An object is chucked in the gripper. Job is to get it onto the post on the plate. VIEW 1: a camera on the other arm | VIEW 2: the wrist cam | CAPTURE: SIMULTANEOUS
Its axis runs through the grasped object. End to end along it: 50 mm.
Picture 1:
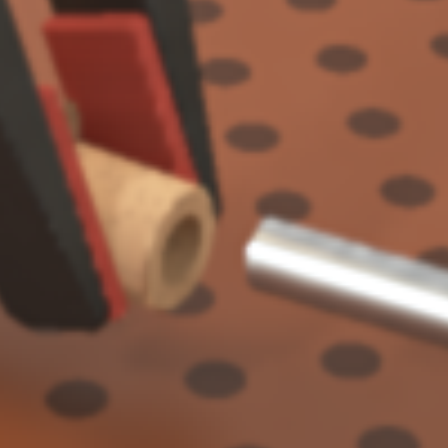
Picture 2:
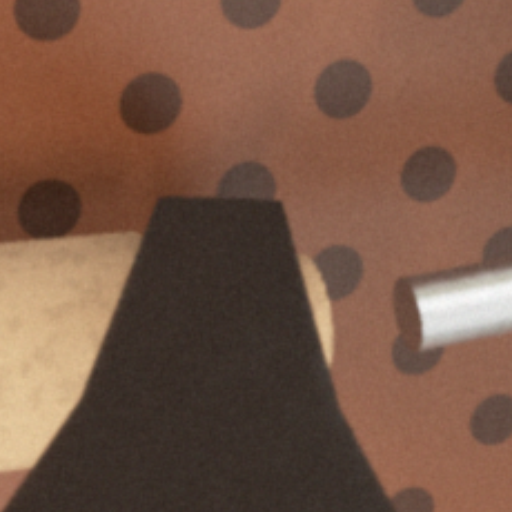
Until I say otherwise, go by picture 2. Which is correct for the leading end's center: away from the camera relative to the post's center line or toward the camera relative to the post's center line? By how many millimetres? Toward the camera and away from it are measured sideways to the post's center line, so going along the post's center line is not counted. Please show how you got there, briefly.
Picture 2: leading end at (309, 320), post at (407, 314)
Picture 1: leading end at (181, 250), post at (262, 253)
Let g be the gap along the axis, d the offset away from picture 2's camera, and s the offset downward in picture 2
s ≈ -1.2 mm
In picture 2 it looks 8.8 mm out along the axis: 0.94 g + 0.35 d = 8.8
In picture 1 it looks 1.9 mm across the axis (down is positive): 0.99 d + 0.16 s = 1.9
Solving: g = 8.6 mm, d = 2.1 mm
Answer: 2.1 mm away

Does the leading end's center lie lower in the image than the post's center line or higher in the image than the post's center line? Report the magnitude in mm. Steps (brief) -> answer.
Leading end at (309, 320), post at (407, 314)
Gap along the axis ≈ 8.6 mm
Pushed straight on, it lands at (397, 303)
Its miss has a component of 13.3 px up in the image
Scale that way ≈ 11.14 px/mm
Offset = 13.3 / 11.14 = 1.2 mm
Answer: 1.2 mm higher

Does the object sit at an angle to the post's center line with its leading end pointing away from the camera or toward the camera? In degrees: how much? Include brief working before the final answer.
Leading end at (309, 320)
20 mm back along its center line: (92, 345)
If it were straight, that would be at (93, 364)
The difference has a component of 1.7 px toward the camera
At about 1.88 px/mm, that's 1.7 / 1.88 = 0.9 mm
Its back end leans asin(0.9 / 20) = 3° that way, so its leading end points away from the camera
Answer: 3° away

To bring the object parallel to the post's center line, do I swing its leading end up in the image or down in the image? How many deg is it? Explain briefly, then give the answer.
Leading end at (309, 320)
20 mm back along its center line: (92, 345)
If it were straight, that would be at (93, 364)
The difference has a component of 18.2 px up in the image
At about 11.71 px/mm, that's 18.2 / 11.71 = 1.6 mm
Its back end leans asin(1.6 / 20) = 5° that way, so its leading end points down in the image
Answer: 5° up
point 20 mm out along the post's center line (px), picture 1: (72, 196)
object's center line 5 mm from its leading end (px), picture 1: (136, 233)
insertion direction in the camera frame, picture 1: [0.92, 0.32, -0.24]
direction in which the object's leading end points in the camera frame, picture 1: [0.88, 0.38, -0.30]
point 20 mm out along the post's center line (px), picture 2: (195, 357)
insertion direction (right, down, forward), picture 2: [0.95, -0.14, 0.28]
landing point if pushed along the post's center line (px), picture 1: (262, 275)
